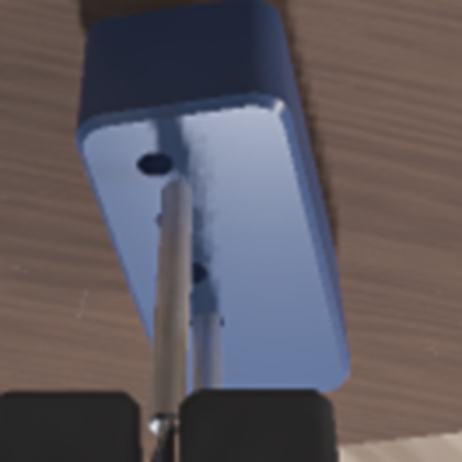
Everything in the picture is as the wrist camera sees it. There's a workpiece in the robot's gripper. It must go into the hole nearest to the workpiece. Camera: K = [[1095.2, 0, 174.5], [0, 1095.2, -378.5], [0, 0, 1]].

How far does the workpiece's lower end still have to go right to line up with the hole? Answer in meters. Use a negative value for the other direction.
-0.0024
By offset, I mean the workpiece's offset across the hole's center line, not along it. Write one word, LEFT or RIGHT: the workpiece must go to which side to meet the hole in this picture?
LEFT
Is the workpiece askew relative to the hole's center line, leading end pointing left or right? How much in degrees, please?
2 degrees right
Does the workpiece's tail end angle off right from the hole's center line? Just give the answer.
No
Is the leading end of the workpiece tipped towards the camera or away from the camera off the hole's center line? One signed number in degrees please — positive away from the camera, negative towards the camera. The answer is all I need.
0
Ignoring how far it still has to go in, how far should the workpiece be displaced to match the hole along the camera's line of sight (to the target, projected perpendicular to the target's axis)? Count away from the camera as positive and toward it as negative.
-1.2 mm
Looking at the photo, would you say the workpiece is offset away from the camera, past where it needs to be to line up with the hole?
Yes
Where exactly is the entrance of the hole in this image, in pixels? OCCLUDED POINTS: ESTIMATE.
[155, 164]
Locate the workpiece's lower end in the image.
[177, 188]
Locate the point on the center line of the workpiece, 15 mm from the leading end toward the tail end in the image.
[170, 335]
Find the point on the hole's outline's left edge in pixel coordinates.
[136, 164]
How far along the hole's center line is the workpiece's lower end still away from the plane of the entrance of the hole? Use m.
0.0019 m
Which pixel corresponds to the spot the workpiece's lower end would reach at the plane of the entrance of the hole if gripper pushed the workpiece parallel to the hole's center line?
[177, 172]
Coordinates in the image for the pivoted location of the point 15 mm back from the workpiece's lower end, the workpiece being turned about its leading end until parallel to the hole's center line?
[176, 336]
